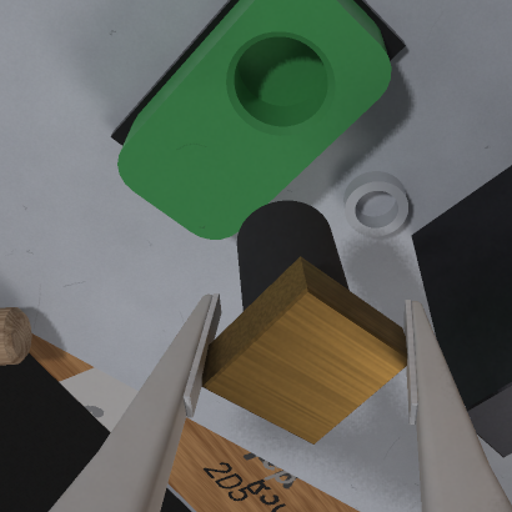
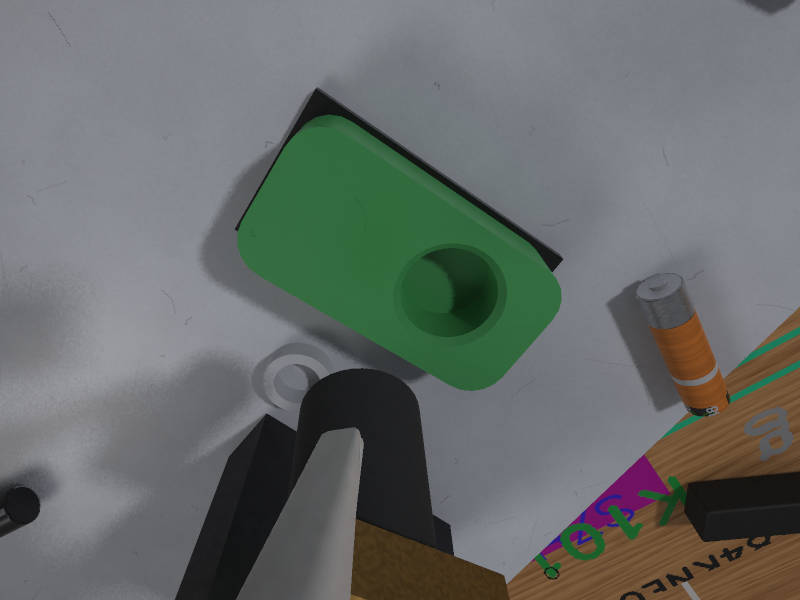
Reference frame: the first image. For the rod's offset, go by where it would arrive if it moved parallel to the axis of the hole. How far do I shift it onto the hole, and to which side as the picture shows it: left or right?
2.3 mm to the left
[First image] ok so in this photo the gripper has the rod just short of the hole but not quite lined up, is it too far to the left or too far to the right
too far to the right
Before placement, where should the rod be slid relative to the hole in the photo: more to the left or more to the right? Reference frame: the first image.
It should be slid more to the left.
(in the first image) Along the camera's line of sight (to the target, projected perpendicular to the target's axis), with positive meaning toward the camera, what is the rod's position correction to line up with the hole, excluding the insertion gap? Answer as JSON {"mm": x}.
{"mm": 22.6}
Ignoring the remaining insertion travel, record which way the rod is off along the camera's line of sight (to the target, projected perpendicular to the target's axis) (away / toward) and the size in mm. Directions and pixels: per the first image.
Away, 22.6 mm
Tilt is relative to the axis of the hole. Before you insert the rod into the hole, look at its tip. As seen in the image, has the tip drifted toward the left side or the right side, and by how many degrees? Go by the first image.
The left side, 7 degrees
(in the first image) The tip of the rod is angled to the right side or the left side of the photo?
It is angled to the left side.
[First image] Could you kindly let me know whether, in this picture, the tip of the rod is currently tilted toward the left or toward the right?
The tip is tilted toward the left.
